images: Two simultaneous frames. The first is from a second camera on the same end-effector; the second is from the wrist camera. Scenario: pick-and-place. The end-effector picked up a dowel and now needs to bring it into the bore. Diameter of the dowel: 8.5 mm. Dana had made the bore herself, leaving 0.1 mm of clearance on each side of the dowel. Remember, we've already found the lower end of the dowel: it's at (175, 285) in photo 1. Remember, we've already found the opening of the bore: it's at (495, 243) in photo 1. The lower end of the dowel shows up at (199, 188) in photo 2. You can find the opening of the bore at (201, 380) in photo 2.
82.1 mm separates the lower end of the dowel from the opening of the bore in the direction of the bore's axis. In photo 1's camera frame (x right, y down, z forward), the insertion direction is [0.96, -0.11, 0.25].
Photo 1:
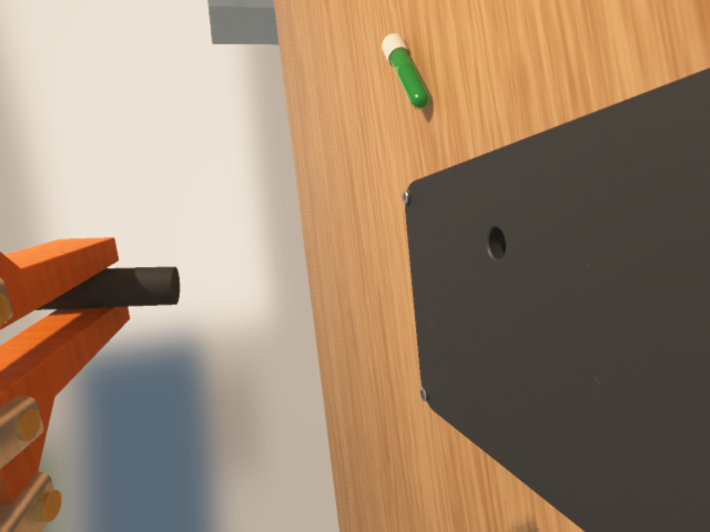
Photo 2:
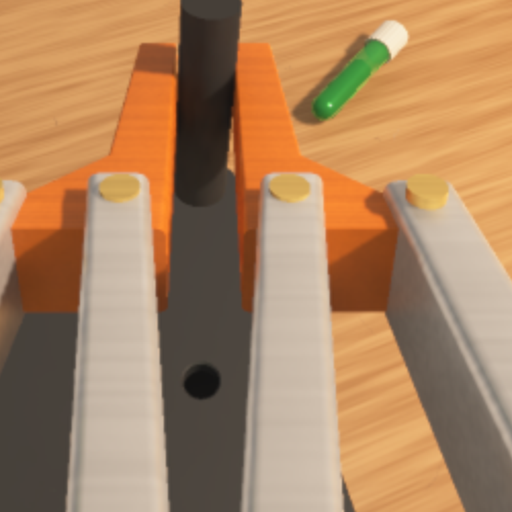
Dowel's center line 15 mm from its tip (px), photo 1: (102, 287)
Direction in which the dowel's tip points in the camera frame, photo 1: [0.99, -0.03, 0.15]
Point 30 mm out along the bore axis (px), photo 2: (200, 318)
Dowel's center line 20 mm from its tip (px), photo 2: (205, 93)
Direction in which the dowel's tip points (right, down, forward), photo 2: [-0.05, 0.76, 0.64]
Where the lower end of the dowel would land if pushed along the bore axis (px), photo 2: (201, 400)
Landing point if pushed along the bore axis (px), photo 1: (506, 248)
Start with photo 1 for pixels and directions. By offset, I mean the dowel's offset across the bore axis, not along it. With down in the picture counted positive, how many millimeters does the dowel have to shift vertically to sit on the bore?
-1.4 mm
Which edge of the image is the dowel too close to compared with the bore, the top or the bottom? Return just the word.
bottom
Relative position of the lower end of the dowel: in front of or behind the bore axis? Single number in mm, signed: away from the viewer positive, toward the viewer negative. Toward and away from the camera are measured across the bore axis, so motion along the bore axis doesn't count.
-4.7
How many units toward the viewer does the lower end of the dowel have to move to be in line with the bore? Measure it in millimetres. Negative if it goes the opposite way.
-4.7
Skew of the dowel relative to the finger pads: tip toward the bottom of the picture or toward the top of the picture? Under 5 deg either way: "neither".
neither
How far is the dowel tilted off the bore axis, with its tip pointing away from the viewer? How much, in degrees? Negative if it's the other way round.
-6
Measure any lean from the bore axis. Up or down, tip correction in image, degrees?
Up 5°
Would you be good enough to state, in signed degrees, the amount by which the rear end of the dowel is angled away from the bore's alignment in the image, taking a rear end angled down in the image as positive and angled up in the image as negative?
-5°
